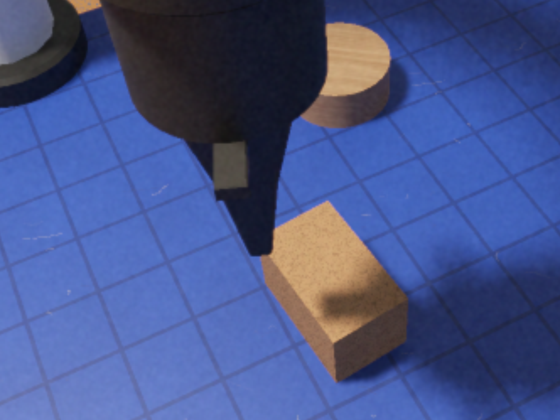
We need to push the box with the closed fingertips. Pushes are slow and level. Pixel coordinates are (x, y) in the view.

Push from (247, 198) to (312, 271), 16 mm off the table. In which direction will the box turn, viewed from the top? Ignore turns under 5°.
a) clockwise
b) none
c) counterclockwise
b
